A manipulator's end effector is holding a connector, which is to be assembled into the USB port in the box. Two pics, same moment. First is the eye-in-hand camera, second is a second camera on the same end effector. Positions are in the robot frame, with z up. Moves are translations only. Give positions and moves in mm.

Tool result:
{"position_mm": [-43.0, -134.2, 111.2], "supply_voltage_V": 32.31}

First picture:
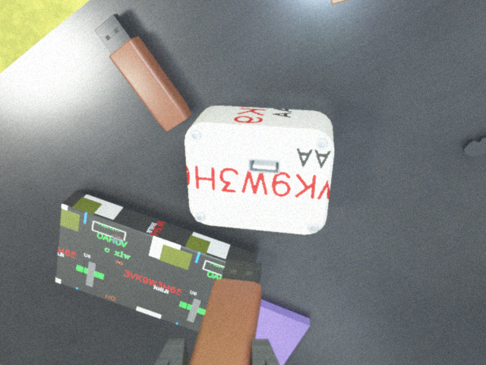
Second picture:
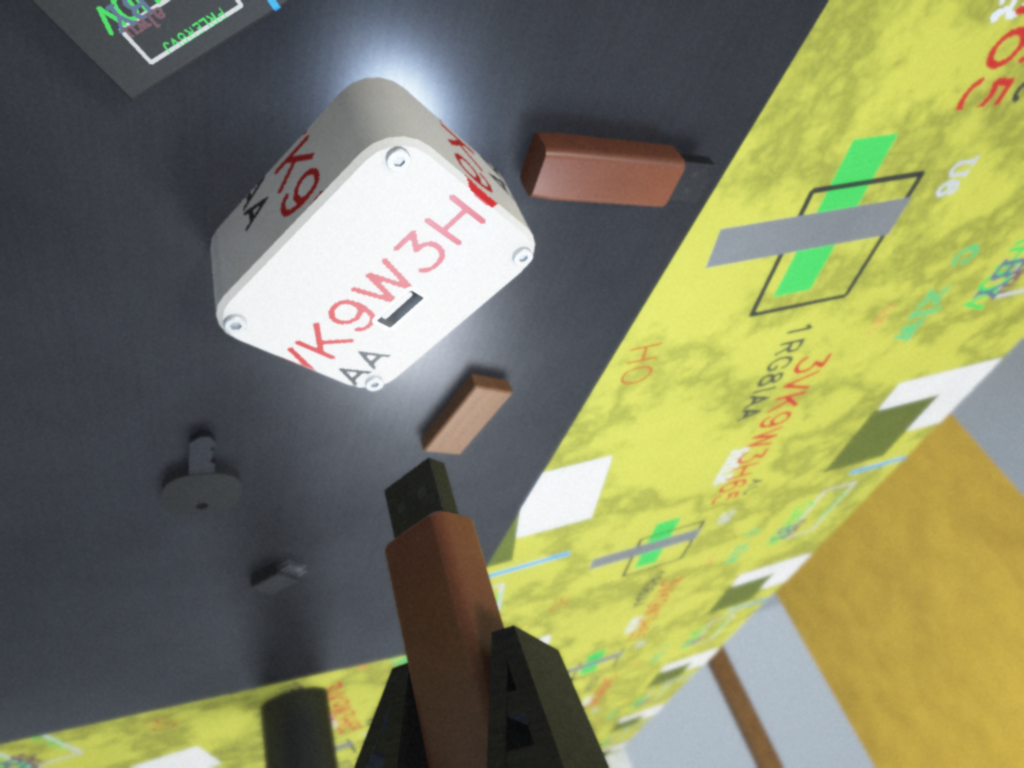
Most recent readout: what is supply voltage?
32.31 V
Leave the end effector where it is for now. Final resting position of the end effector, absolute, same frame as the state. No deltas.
[-43.0, -134.2, 111.2]
